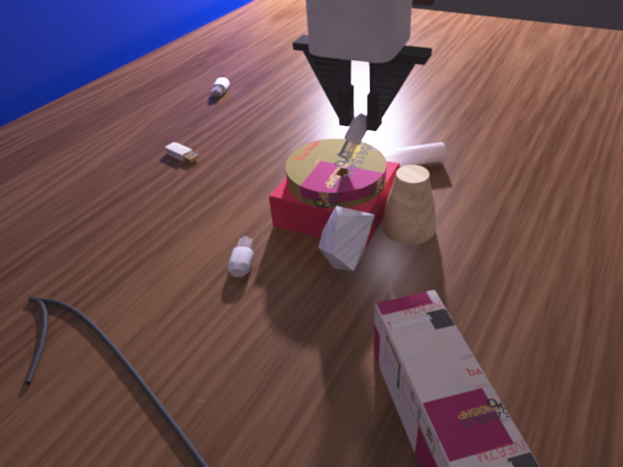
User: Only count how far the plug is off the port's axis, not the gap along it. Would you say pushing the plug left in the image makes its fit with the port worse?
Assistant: No
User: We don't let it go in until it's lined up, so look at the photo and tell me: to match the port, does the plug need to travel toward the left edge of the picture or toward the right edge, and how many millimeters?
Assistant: Toward the left edge, 1.4 mm
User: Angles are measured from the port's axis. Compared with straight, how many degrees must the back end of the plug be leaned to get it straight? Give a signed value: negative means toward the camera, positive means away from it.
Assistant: -20°
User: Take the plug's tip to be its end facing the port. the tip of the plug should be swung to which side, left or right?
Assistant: right
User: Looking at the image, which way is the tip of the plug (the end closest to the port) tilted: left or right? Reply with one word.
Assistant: left
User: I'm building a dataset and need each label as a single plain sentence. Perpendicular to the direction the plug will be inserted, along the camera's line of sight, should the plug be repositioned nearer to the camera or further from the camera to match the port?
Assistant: It should be repositioned nearer to the camera.
